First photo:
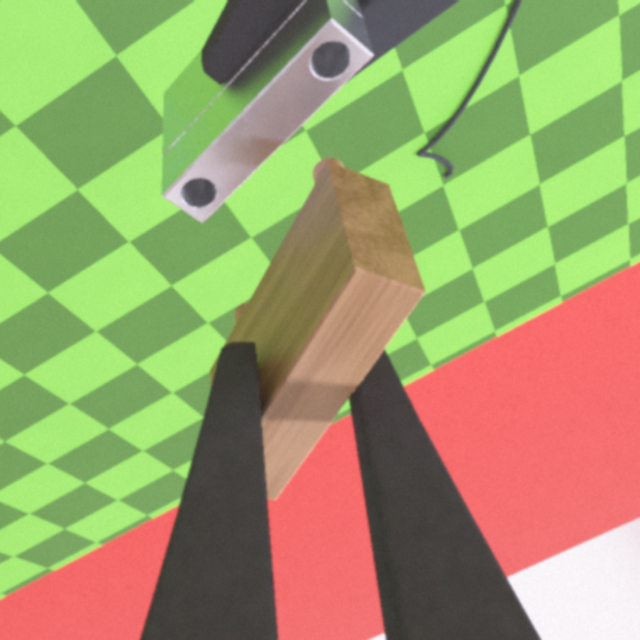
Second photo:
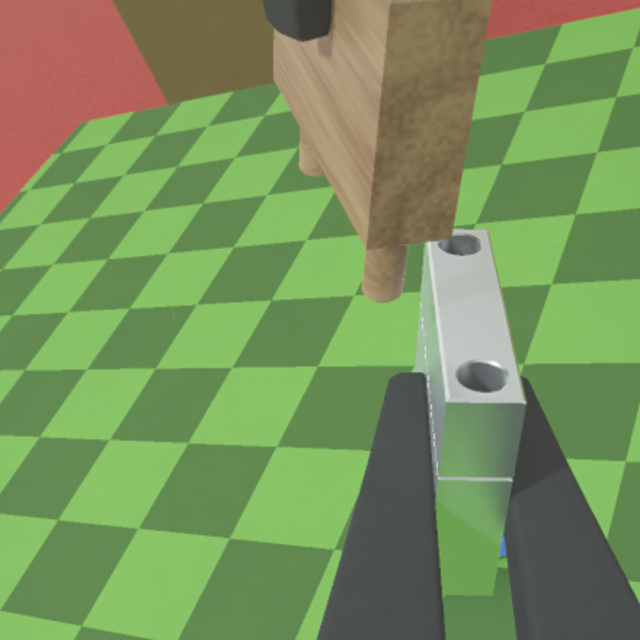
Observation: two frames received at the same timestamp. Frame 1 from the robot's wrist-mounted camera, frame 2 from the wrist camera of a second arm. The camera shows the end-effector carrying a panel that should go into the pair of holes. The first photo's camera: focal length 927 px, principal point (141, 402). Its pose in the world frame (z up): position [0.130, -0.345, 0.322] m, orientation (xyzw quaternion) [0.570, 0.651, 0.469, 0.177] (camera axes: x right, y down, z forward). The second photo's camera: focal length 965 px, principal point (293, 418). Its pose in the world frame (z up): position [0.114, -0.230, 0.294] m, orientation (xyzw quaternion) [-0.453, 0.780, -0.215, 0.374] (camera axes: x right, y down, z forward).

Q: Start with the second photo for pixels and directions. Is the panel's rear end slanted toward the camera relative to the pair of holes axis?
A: yes
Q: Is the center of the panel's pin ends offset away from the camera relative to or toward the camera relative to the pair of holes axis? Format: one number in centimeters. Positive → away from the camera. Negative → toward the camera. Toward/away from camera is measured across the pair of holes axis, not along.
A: 1.08
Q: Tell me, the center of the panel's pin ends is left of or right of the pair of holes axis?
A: left
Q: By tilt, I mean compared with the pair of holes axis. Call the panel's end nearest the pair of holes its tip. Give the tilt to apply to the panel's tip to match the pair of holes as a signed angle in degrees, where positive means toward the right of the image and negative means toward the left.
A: +3°
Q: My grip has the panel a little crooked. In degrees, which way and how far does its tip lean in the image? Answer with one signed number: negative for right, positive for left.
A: 3°
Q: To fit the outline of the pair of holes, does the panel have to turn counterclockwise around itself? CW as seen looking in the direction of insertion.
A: no
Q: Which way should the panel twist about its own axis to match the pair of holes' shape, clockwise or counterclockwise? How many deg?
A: 17° clockwise
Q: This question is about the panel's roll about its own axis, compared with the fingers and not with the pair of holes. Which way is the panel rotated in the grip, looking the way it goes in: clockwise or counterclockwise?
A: clockwise
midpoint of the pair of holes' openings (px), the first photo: (260, 131)
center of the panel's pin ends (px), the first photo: (285, 245)
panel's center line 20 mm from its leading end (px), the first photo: (296, 312)
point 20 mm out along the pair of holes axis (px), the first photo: (268, 201)
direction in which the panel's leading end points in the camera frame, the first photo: [0.02, -0.68, 0.74]
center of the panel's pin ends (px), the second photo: (346, 226)
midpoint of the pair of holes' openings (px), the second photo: (470, 303)
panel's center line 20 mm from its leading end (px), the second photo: (356, 95)
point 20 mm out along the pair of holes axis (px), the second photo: (486, 168)
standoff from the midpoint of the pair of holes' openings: 0.49 cm
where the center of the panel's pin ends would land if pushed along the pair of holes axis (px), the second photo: (345, 256)
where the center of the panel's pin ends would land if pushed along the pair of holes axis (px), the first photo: (283, 228)
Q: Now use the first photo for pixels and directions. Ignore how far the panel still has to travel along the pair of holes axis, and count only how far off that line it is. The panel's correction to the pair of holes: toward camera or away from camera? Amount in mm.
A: Toward camera, 20.9 mm.
